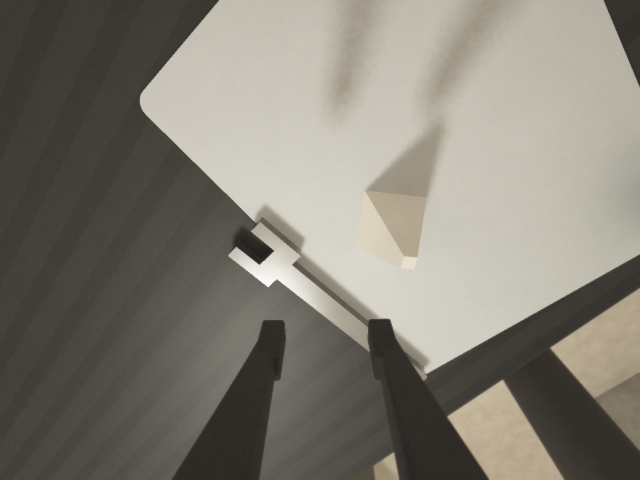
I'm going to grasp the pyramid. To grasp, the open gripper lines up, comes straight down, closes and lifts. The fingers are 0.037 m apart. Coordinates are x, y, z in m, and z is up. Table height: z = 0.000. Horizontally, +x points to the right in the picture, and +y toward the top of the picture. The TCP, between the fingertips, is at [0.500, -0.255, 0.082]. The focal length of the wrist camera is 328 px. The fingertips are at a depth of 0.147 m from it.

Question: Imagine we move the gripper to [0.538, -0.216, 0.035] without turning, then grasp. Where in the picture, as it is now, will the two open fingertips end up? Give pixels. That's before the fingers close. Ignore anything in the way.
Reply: [363, 213] and [434, 212]

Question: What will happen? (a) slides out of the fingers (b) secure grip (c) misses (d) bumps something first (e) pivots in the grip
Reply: c

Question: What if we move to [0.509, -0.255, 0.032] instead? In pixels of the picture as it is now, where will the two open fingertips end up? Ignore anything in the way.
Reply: [309, 273] and [372, 273]

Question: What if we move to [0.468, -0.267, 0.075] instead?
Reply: [222, 338] and [298, 338]

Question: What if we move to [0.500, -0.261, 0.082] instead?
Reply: [286, 341] and [366, 340]

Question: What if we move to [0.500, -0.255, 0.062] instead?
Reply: [289, 303] and [362, 302]

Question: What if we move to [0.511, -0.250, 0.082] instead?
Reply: [309, 321] and [393, 320]

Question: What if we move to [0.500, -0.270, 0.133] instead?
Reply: [271, 470] and [384, 469]

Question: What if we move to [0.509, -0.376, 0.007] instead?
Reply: [312, 386] and [358, 385]
